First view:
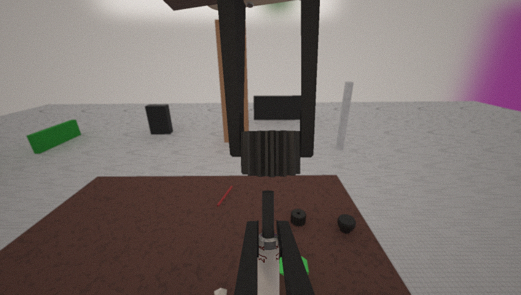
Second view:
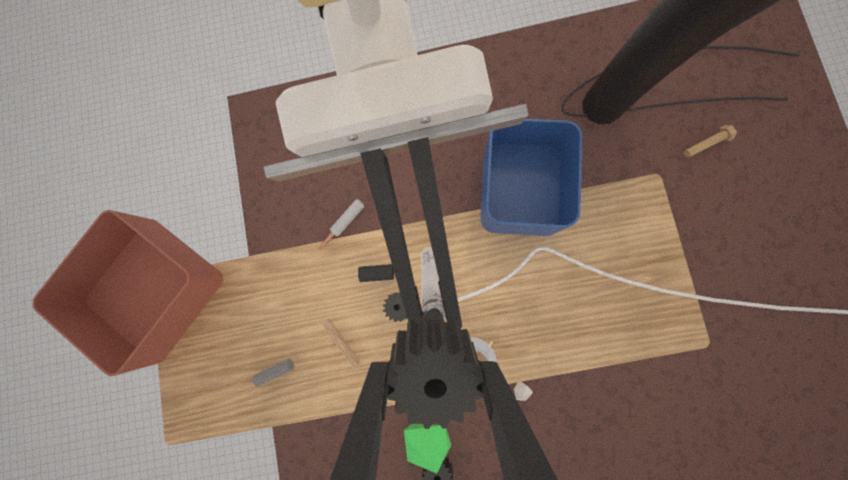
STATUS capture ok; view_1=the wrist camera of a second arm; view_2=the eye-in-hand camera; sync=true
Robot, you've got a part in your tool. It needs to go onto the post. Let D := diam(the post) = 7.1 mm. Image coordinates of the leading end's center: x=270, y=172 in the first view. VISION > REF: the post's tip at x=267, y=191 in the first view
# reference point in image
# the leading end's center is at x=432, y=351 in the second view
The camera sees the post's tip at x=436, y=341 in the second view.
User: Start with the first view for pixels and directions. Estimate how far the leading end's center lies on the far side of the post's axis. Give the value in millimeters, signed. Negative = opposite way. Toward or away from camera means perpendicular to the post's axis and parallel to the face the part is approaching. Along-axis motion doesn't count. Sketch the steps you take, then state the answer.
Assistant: The first view: leading end at x=270, y=172, post at x=267, y=191
The second view: leading end at x=432, y=351, post at x=436, y=341
Let g be the gap along the axis, d the offset away from the first view's camera, and s the offset to the right in the first view
s ≈ 1.7 mm
In the first view it looks 10.8 mm out along the axis: 0.97 g + 0.23 d = 10.8
In the second view it looks 3.9 mm out along the axis: 0.51 g + 0.86 d + 0.07 s = 3.9
Solving: g = 11.7 mm, d = -2.6 mm
So: -2.6
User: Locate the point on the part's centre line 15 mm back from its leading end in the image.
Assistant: x=270, y=146
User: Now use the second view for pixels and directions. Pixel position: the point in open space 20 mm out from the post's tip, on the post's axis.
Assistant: x=438, y=368
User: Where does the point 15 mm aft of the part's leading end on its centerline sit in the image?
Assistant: x=434, y=373
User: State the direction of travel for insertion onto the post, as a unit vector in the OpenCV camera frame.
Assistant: [-0.01, -0.25, 0.97]
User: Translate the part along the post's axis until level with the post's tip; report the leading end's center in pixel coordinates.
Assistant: x=432, y=336
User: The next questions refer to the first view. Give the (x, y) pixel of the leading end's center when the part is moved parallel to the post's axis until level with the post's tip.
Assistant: x=270, y=192
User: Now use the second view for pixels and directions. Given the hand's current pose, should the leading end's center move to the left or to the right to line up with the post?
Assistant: right
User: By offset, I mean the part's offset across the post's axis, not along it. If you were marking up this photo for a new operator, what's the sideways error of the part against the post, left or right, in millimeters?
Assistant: Left, 1.9 mm
